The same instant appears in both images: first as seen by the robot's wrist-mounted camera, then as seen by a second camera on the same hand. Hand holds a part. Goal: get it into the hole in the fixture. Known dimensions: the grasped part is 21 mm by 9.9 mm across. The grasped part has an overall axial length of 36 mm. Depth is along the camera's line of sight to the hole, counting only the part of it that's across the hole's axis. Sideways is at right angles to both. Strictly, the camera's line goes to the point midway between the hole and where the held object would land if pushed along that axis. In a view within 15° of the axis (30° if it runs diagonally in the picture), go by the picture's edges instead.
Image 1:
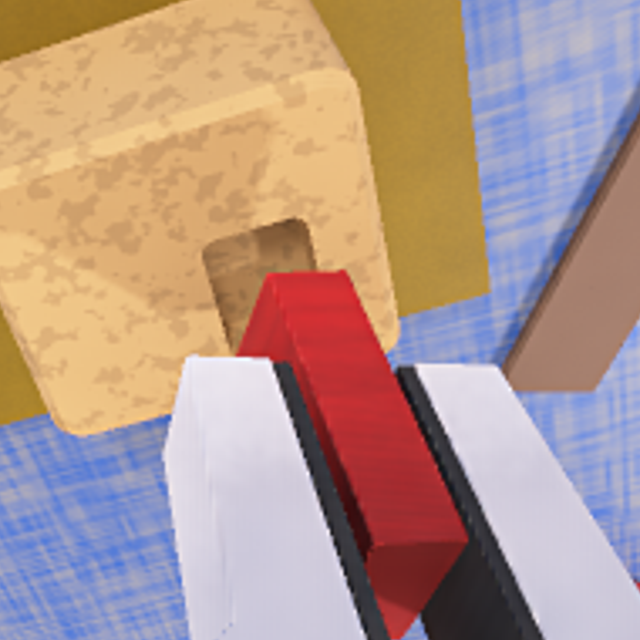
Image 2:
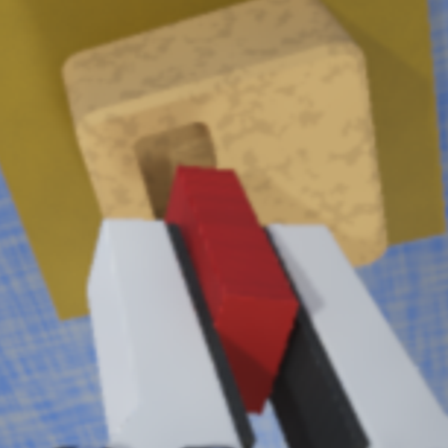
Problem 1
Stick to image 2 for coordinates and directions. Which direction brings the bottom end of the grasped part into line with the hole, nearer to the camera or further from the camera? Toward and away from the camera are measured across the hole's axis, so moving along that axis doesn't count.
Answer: nearer
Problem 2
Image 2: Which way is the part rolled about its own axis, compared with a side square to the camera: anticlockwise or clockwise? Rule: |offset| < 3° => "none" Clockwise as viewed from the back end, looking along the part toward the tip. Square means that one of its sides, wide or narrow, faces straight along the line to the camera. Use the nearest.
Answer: clockwise
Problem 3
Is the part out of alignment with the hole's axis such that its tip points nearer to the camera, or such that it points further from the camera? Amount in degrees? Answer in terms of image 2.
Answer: 6° further
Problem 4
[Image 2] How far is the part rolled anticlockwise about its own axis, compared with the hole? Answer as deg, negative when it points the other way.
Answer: -23
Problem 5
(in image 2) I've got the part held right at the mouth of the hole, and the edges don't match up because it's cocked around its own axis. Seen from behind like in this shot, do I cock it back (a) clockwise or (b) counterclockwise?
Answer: b
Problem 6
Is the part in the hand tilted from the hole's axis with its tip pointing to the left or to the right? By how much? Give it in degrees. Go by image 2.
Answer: 1° right
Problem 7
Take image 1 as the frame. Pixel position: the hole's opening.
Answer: (268, 295)
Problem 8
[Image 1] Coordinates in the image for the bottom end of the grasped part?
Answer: (284, 328)
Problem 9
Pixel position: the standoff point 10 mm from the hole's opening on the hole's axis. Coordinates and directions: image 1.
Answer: (289, 351)
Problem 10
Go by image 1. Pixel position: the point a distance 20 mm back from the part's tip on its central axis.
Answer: (337, 464)
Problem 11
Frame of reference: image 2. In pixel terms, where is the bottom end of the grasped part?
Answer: (194, 218)
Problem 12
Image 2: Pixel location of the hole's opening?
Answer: (182, 182)
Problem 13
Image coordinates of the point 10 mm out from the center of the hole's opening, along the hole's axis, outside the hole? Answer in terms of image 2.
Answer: (195, 216)
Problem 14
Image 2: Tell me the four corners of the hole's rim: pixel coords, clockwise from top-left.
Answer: (130, 140), (207, 119), (232, 223), (160, 240)
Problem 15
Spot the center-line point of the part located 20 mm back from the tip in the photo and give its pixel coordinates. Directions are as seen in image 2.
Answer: (219, 287)
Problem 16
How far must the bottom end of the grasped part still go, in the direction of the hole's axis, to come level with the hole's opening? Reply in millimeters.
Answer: 8 mm
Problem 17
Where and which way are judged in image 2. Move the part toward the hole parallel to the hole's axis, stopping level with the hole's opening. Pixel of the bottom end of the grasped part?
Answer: (184, 191)
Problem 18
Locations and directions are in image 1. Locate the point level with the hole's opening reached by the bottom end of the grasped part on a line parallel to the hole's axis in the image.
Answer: (267, 284)
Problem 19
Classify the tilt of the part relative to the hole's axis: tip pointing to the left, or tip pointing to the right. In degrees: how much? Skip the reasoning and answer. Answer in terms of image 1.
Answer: 1° left
